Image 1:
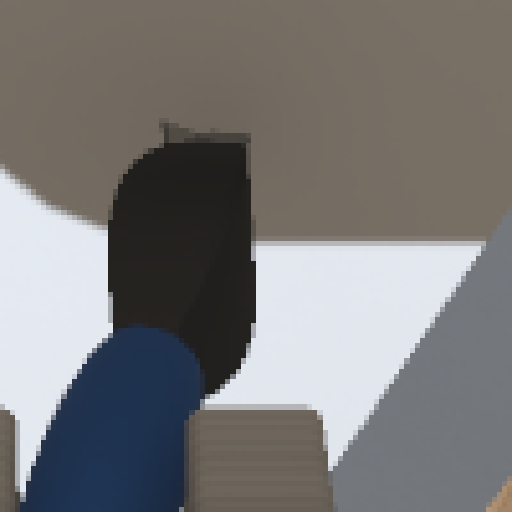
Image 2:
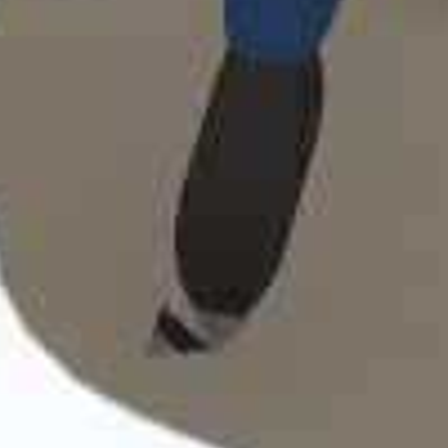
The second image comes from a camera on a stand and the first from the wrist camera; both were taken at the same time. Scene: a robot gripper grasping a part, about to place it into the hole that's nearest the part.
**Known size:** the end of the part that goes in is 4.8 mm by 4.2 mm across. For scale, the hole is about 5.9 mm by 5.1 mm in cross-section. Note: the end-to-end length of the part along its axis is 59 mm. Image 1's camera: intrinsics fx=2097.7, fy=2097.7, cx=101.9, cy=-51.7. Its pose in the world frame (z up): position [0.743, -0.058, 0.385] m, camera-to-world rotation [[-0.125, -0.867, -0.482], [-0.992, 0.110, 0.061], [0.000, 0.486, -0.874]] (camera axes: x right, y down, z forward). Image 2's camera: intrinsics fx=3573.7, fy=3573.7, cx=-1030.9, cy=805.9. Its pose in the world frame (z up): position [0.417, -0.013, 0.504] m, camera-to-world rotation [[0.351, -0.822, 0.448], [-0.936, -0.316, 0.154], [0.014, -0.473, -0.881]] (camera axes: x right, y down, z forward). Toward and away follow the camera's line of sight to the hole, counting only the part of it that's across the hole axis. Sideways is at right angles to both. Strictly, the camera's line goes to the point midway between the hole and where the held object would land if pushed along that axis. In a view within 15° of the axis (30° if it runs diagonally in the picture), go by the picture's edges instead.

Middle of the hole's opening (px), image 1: (186, 149)
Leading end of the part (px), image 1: (227, 141)
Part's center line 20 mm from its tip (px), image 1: (186, 261)
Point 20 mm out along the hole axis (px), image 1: (195, 295)
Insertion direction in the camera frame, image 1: [0.00, -0.49, 0.87]
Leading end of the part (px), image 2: (216, 338)
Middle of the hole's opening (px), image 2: (173, 337)
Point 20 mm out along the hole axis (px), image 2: (244, 202)
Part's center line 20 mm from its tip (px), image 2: (247, 173)
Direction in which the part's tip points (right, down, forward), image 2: [0.13, 0.63, 0.77]
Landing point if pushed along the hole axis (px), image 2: (214, 342)
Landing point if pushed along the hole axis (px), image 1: (227, 137)

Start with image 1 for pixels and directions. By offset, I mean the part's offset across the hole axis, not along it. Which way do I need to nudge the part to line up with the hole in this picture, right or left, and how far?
Left, 3.6 mm

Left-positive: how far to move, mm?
3.6 mm

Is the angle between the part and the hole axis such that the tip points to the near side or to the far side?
Far side

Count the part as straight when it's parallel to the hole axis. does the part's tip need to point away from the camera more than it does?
no

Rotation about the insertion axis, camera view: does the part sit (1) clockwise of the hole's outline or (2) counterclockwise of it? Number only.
2

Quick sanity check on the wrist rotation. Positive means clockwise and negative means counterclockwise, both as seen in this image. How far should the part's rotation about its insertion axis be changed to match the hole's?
30°

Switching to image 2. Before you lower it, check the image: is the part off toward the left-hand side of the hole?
No

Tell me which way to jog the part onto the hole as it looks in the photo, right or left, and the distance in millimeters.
Left, 3.5 millimeters

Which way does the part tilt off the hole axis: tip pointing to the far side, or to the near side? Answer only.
Near side
